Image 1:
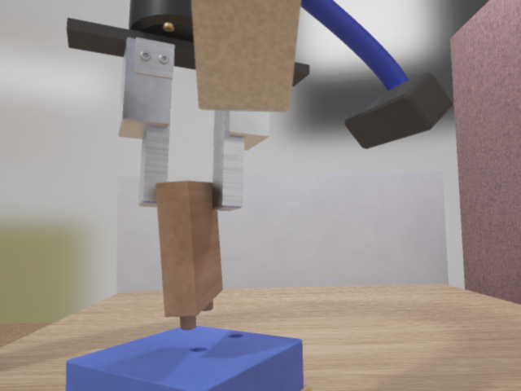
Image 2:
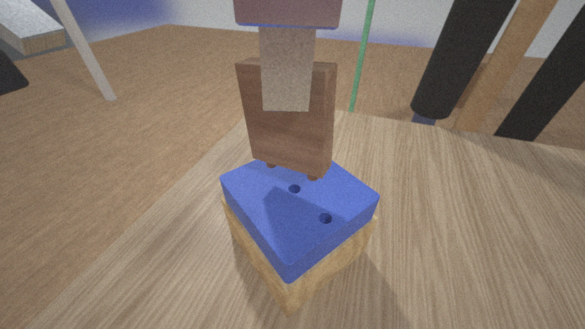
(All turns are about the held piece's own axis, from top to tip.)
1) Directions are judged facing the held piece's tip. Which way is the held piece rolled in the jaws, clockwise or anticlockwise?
Anticlockwise
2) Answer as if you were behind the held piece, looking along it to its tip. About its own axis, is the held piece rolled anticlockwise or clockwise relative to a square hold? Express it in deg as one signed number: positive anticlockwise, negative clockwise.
-29.4
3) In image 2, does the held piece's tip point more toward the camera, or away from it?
Away
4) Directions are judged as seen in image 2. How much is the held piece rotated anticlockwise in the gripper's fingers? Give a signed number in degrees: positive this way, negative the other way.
-29.4
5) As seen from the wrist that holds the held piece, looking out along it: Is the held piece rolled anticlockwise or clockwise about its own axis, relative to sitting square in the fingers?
Clockwise
